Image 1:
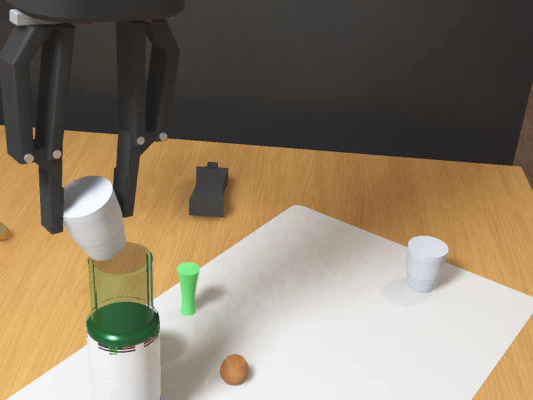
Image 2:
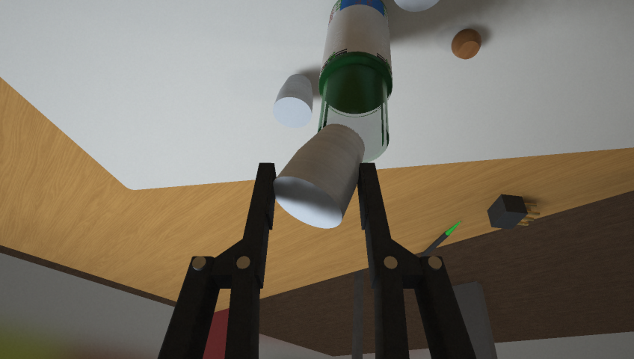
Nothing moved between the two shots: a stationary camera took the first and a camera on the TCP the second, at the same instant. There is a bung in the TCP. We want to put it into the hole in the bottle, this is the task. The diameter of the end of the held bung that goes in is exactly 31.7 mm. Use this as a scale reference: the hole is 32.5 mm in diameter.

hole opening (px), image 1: (120, 258)
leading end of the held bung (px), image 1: (106, 245)
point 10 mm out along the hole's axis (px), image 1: (119, 244)
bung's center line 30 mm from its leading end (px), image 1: (89, 208)
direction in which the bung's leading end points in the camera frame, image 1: [0.20, 0.71, 0.67]
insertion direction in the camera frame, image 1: [-0.05, 0.86, 0.50]
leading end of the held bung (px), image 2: (342, 143)
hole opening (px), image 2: (352, 140)
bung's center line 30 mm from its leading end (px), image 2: (315, 187)
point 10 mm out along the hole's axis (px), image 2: (351, 154)
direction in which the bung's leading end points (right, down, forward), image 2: [0.43, -0.72, 0.55]
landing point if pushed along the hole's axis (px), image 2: (342, 131)
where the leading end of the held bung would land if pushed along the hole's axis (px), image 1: (107, 256)
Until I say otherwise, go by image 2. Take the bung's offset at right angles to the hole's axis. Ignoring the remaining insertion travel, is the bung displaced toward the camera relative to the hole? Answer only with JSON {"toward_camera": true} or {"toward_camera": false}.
{"toward_camera": true}
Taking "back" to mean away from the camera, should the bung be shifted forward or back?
back
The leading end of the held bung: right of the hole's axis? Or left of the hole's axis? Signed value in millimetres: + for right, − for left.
-5.2
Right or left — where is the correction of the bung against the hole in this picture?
Right
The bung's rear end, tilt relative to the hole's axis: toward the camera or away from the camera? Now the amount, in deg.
away, 0.2 degrees
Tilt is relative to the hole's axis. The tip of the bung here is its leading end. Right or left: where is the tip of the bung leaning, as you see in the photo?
right
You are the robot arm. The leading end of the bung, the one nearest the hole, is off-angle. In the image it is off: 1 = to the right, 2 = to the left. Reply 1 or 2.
1
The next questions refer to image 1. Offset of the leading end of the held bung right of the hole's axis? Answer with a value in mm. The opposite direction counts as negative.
-7.5
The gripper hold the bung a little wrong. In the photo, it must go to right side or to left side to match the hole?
Right side
